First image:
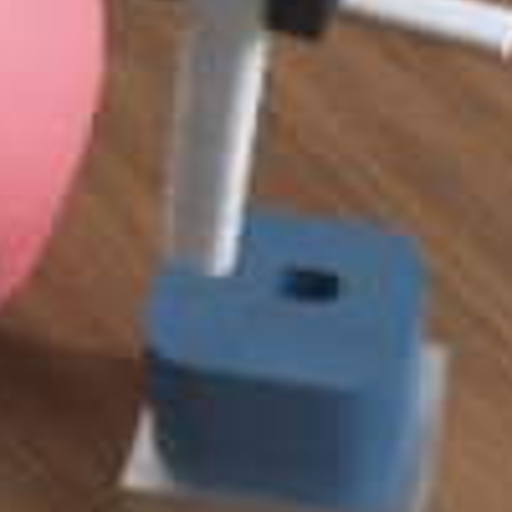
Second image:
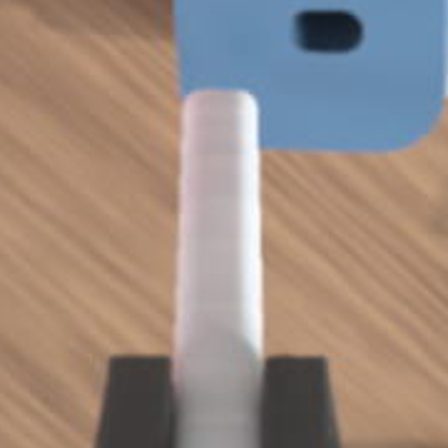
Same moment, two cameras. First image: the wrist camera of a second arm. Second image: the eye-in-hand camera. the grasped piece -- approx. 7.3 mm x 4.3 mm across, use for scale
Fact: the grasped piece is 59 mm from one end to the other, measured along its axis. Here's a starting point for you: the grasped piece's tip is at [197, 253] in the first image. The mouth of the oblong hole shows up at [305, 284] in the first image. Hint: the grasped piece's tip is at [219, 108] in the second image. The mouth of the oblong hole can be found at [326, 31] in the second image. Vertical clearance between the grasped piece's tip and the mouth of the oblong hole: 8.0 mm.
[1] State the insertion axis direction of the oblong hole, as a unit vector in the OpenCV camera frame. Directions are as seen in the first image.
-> [0.03, 0.67, 0.74]
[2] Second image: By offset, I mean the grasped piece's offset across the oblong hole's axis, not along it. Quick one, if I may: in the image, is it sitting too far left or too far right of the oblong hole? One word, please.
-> left
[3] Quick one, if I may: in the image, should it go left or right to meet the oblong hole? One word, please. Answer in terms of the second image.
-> right
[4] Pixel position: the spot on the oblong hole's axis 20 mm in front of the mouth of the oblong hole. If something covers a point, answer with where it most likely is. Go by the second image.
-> [298, 108]
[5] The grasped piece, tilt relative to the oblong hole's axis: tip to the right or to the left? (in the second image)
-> Left
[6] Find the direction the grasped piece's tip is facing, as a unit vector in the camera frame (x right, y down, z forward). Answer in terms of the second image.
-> [0.01, -0.63, 0.77]
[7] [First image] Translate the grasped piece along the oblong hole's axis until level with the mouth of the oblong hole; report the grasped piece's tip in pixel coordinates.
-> [201, 307]
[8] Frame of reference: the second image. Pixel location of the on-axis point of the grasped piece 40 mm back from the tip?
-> [218, 378]
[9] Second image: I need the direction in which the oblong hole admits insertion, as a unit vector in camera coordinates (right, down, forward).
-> [0.19, -0.47, 0.86]
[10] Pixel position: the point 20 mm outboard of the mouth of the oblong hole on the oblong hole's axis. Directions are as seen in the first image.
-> [302, 142]
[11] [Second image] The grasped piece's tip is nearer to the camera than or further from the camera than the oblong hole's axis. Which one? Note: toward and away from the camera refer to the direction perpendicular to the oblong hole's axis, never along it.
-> Further
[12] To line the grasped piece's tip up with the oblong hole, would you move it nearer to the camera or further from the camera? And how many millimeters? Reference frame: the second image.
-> Nearer, 9 mm
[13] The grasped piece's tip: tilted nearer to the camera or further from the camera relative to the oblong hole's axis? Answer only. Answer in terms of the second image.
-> Nearer
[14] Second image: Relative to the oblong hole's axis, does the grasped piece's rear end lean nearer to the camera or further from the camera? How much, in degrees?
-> Further, 7 degrees
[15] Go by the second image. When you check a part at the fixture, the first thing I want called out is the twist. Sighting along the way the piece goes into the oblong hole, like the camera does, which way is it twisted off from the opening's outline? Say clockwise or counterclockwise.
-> clockwise
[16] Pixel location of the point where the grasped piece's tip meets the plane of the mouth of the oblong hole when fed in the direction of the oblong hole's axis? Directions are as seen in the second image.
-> [233, 77]
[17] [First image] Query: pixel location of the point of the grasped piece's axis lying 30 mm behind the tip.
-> [219, 75]
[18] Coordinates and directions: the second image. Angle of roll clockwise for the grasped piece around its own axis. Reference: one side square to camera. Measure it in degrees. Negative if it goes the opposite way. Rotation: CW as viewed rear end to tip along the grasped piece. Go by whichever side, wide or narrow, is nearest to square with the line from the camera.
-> 0
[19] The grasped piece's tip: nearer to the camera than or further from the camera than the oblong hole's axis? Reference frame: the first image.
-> Nearer
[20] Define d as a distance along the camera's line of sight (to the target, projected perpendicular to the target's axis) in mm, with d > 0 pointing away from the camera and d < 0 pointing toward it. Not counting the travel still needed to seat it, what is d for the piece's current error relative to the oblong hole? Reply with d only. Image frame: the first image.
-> -3
